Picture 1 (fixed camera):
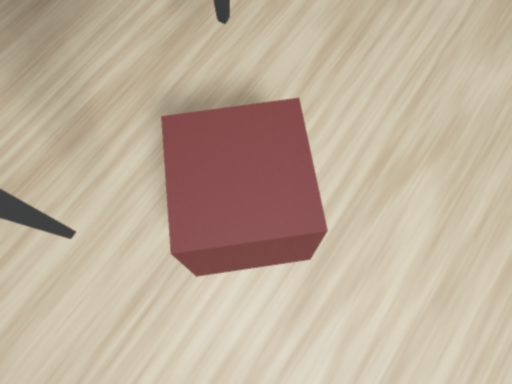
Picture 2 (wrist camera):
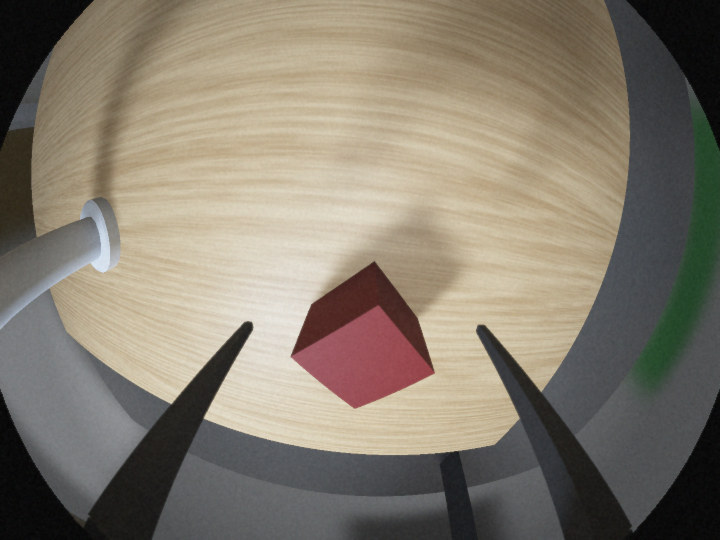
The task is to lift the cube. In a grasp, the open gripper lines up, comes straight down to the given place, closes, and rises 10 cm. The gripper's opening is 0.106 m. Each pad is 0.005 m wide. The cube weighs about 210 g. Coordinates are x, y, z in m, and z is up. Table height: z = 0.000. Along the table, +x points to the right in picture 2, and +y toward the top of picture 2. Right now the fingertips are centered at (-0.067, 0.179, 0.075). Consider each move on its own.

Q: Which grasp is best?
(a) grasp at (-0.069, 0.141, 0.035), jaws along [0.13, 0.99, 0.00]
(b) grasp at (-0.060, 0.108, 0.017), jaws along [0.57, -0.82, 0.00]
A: (a)
